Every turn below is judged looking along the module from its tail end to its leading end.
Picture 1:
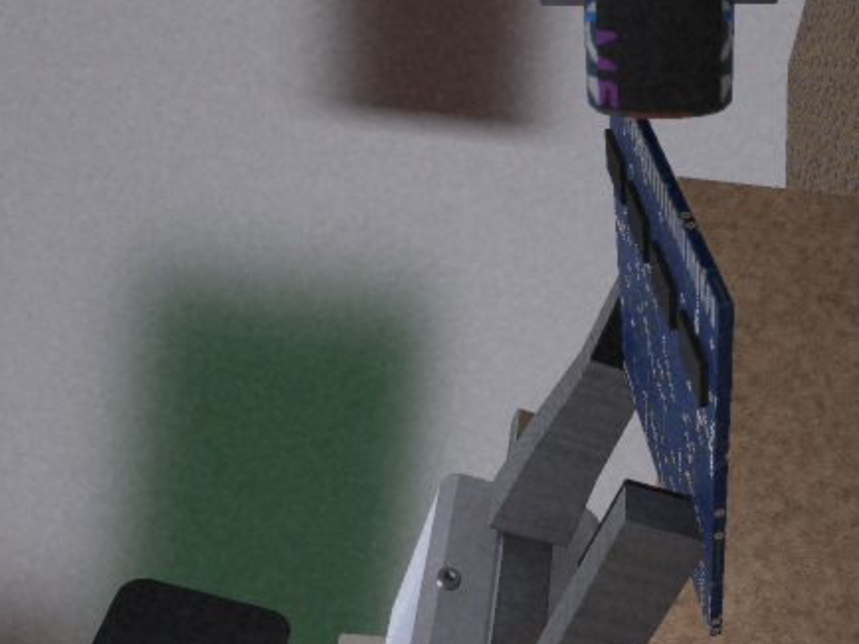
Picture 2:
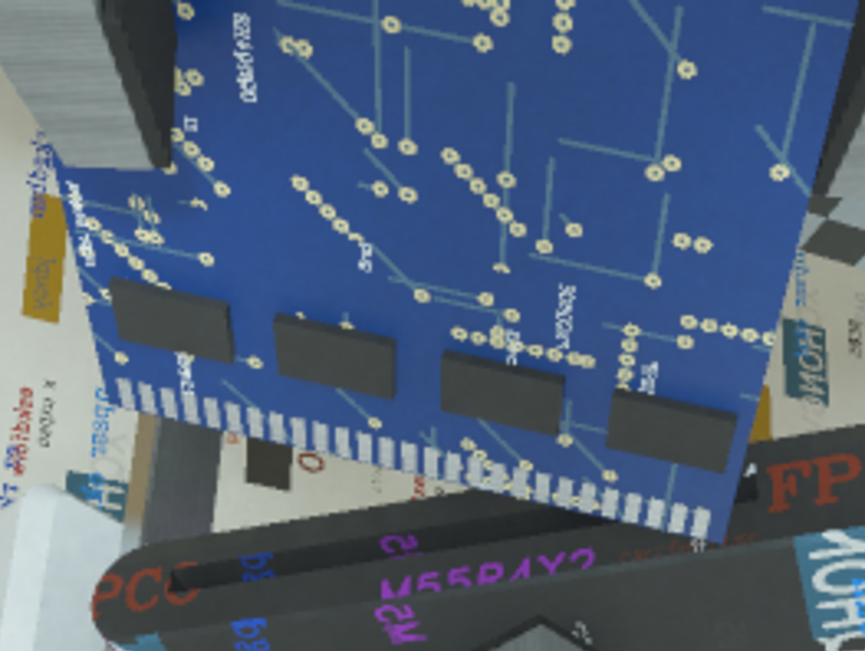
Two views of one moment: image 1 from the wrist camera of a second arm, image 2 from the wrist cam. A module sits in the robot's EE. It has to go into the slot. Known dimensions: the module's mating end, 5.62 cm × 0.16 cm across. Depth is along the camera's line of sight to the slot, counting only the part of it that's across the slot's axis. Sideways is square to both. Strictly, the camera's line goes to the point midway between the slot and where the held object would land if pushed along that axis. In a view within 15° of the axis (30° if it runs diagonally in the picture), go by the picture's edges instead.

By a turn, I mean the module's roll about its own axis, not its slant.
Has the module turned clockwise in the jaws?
yes
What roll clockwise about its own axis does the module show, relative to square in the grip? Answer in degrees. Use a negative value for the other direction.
12.9
